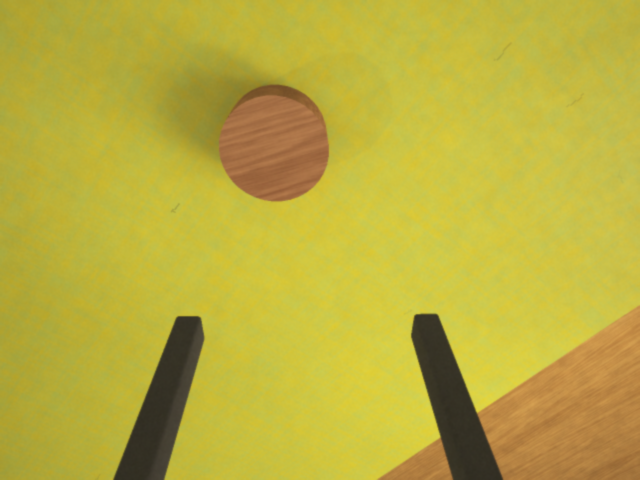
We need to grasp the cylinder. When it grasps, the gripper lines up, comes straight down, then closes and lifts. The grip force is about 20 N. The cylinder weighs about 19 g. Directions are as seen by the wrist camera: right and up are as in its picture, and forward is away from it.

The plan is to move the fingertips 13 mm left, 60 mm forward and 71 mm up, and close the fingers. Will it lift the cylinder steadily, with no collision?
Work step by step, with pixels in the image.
Open fingertips: (211, 136) and (354, 136)
Their height above the table: 5 mm
Way in: clear.
The fingers overlap it by 16 mm from their tips.
Width at the pads: 44 mm
Once gripped, the pads press on it head-on.
Weight: about 19 g
Center of mass: (275, 143), 2 mm horizontally from the middle of where it's gripped
The pads can hold that.
Answer: Yes
